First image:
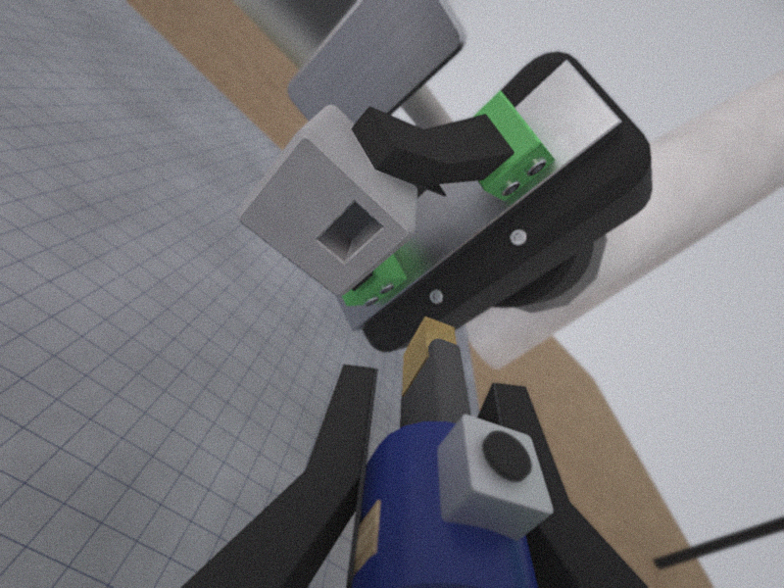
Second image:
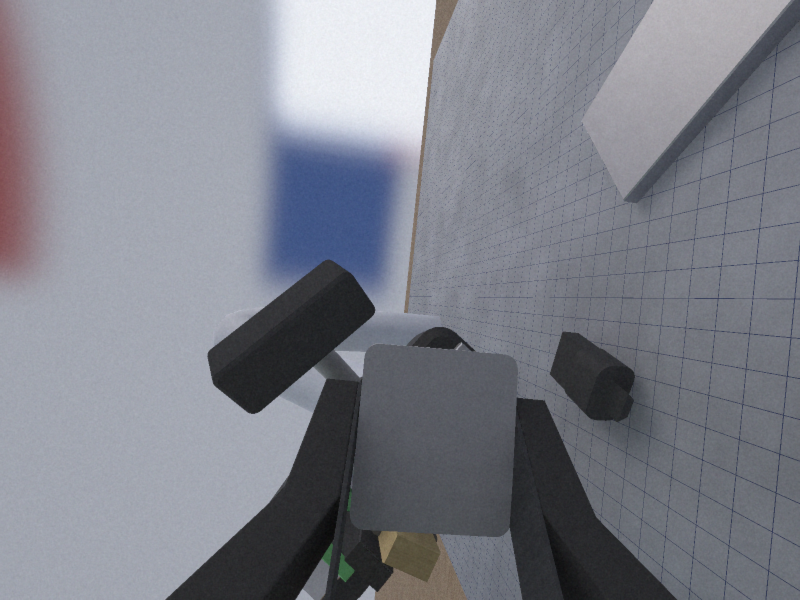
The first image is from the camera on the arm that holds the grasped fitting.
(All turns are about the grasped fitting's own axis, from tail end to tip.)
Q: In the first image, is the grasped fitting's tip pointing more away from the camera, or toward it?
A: Away
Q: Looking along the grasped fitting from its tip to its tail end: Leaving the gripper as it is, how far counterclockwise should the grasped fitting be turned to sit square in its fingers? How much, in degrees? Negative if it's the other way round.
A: -16
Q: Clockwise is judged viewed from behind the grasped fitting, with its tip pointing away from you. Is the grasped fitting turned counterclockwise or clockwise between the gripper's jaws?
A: Clockwise
